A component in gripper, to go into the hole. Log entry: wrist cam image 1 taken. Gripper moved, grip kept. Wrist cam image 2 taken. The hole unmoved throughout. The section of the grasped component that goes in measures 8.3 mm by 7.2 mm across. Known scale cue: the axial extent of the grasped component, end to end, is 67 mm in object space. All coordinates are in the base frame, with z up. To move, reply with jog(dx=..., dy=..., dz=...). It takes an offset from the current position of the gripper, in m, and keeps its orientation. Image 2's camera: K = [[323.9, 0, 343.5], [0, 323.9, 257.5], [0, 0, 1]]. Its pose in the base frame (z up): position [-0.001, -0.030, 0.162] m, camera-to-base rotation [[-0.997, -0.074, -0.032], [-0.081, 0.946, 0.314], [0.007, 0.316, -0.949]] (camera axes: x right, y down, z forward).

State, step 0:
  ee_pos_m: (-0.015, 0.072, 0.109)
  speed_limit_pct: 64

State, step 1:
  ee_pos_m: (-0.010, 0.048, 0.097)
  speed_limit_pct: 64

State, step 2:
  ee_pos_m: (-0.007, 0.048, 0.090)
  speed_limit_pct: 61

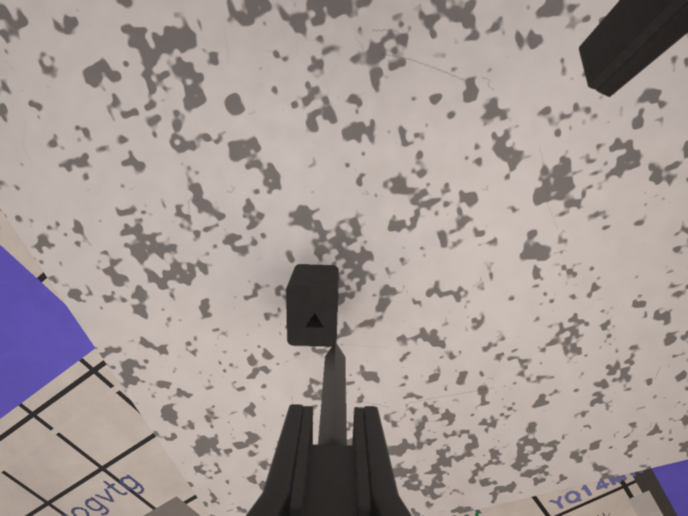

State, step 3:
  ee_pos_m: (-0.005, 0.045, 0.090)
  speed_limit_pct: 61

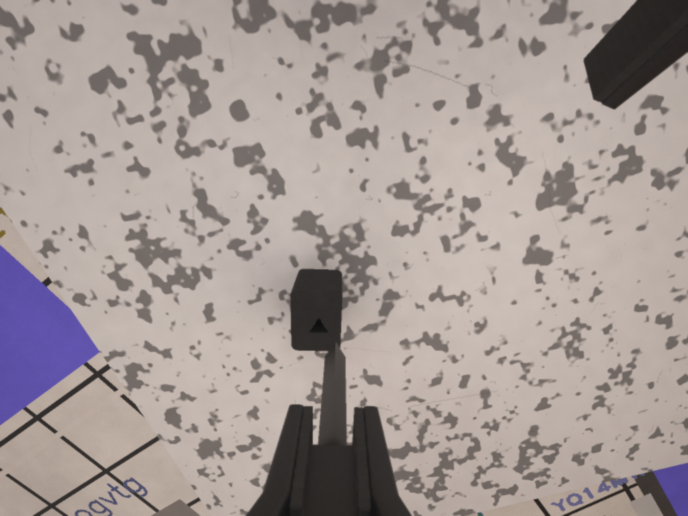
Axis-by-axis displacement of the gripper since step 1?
(0.005, -0.003, -0.007)

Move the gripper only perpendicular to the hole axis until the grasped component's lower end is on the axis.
jog(dx=0.008, dy=0.004, dz=0.000)
